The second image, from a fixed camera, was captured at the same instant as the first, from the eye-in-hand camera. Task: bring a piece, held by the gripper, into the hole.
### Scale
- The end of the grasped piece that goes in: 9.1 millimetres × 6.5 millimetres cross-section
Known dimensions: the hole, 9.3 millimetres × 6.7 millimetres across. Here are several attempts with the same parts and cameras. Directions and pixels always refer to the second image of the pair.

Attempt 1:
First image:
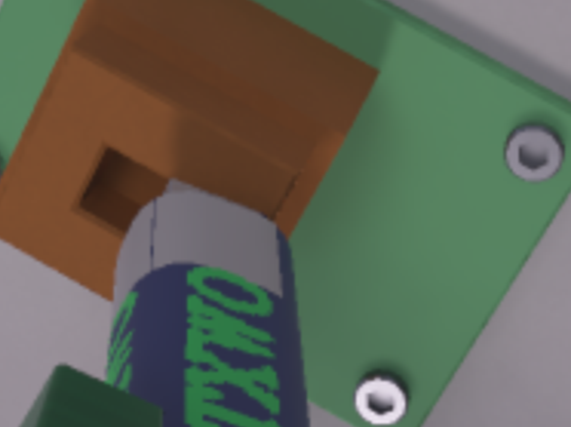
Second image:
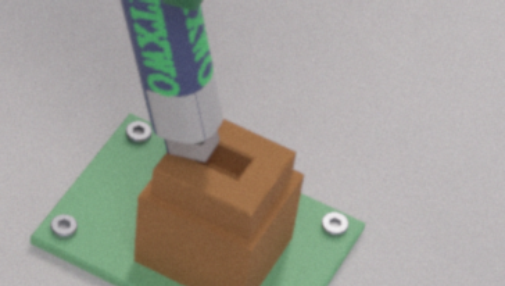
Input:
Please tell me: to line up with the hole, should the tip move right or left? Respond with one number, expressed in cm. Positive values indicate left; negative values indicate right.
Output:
-0.68

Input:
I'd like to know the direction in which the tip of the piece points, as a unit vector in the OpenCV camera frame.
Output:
[0.17, 0.65, 0.74]

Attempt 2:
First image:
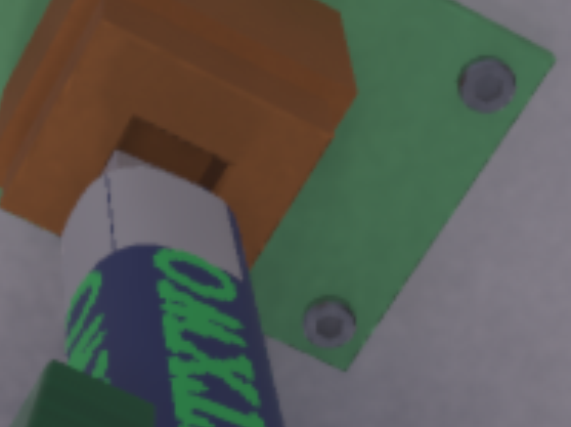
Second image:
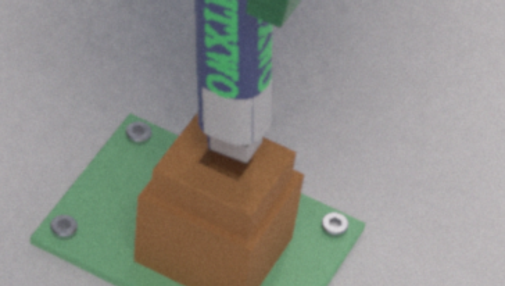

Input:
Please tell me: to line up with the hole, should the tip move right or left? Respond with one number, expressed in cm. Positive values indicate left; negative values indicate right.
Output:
0.16

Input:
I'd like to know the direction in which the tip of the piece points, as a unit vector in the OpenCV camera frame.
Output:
[0.03, 0.61, 0.79]

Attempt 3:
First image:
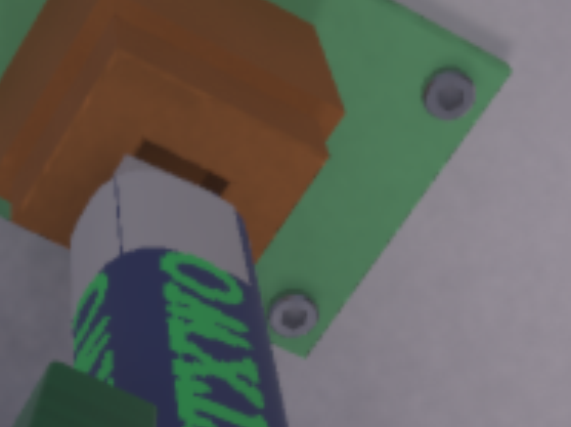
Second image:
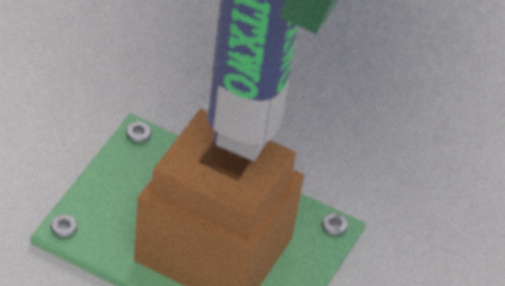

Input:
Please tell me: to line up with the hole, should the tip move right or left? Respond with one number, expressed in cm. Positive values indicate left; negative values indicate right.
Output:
0.27

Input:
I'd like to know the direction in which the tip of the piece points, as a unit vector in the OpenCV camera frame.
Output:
[-0.07, 0.57, 0.82]

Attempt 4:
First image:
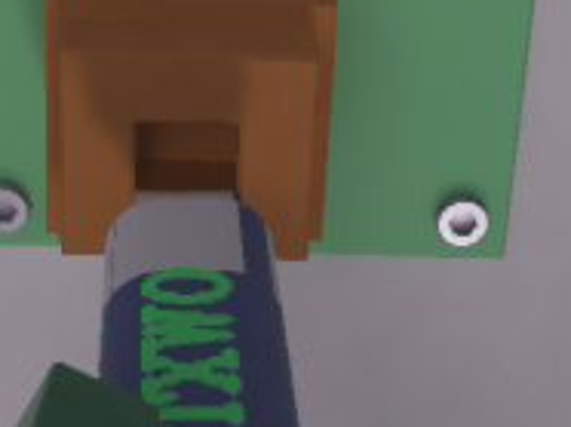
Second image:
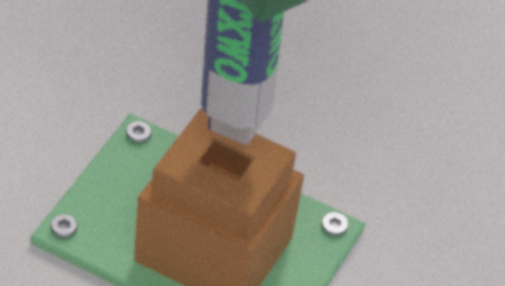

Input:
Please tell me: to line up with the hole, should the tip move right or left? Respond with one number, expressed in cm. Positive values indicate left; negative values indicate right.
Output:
0.10

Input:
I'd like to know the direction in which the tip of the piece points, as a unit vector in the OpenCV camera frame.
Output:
[-0.04, 0.58, 0.81]

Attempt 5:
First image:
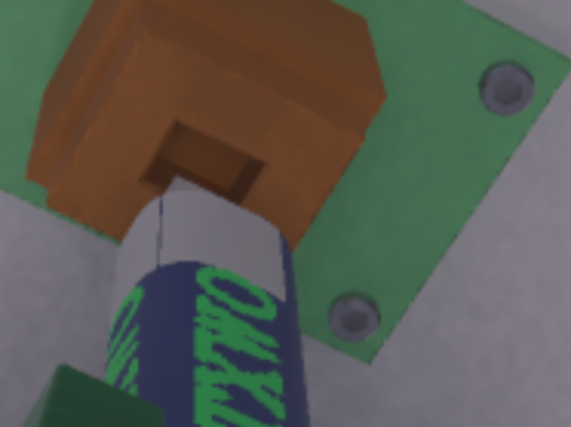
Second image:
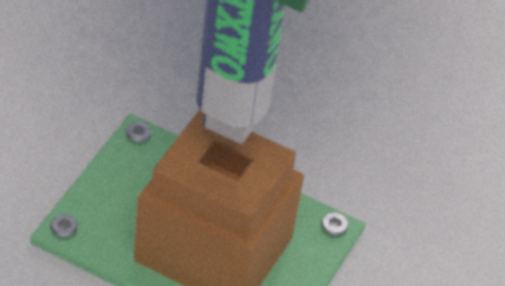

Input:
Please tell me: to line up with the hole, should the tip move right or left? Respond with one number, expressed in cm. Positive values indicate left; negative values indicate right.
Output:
0.00

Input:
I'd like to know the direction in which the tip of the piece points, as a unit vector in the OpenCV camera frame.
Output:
[-0.07, 0.57, 0.82]

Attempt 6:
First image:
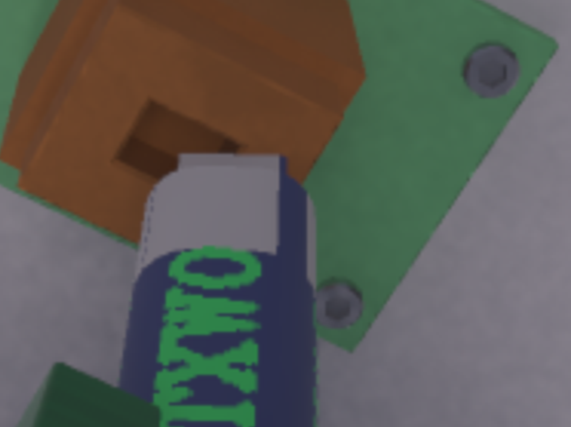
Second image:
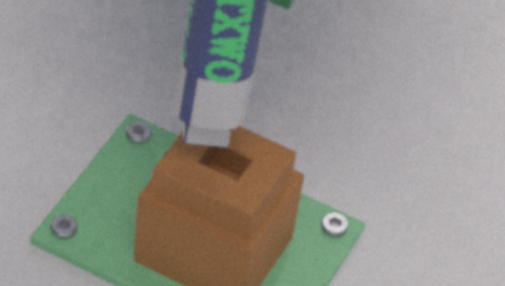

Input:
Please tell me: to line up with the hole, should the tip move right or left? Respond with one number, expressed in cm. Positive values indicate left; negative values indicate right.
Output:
-0.47

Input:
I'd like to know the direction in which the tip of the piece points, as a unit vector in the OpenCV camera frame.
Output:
[-0.12, 0.64, 0.76]
